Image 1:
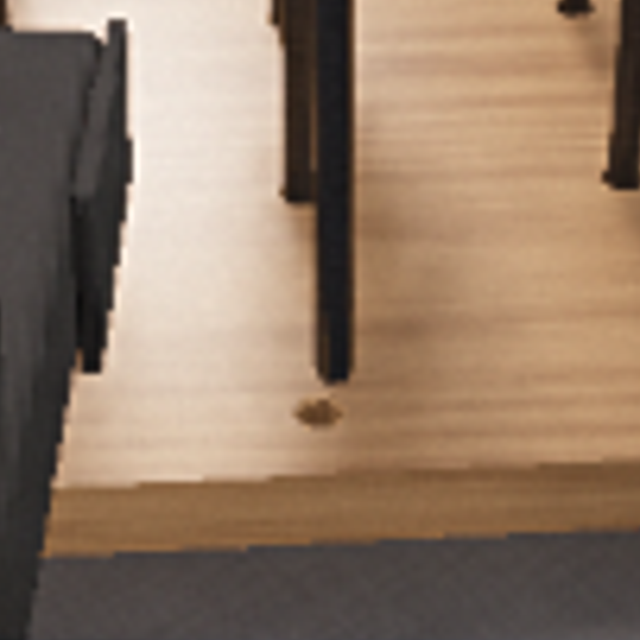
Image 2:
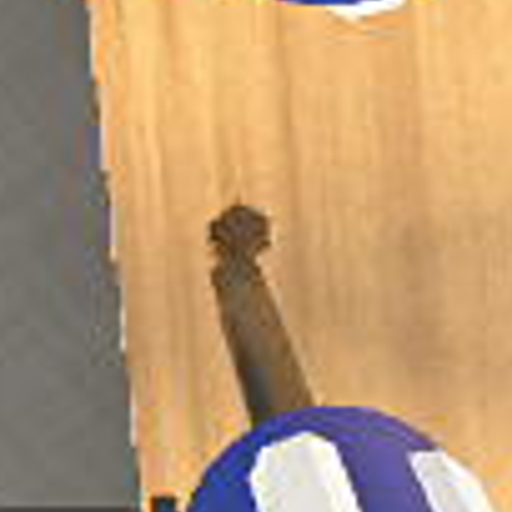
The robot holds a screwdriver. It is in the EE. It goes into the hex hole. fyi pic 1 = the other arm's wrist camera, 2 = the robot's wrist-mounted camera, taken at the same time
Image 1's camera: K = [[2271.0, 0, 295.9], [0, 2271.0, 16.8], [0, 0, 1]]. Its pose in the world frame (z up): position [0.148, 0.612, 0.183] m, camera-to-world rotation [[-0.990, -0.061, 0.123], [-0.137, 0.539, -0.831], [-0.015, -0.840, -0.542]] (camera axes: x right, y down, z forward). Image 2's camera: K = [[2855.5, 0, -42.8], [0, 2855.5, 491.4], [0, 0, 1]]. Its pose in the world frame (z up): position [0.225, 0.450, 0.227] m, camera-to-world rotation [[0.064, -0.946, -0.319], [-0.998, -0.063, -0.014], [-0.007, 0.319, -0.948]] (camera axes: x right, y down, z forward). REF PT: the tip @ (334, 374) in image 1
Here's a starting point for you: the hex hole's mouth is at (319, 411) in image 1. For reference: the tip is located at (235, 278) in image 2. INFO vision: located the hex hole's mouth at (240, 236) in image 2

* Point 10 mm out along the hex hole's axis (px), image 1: (318, 342)
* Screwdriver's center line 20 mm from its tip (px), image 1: (333, 229)
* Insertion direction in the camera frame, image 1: [0.02, 0.84, 0.54]
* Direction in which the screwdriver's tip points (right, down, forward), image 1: [0.02, 0.84, 0.54]
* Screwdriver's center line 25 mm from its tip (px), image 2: (267, 370)
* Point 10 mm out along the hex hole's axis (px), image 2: (252, 267)
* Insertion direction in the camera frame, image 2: [0.01, -0.32, 0.95]
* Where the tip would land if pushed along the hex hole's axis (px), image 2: (228, 258)
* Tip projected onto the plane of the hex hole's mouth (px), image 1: (335, 417)

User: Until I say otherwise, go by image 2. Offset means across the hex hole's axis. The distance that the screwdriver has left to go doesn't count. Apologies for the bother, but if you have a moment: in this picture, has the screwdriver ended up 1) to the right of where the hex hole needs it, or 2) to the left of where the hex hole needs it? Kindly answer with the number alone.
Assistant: 2

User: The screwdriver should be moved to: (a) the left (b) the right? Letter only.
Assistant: b

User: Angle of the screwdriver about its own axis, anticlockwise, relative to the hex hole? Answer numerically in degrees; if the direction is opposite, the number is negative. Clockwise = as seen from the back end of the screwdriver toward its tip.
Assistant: 8

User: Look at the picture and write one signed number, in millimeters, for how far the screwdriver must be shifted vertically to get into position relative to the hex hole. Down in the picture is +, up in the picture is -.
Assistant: -1.8 mm

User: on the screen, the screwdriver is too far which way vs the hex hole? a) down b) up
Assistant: a
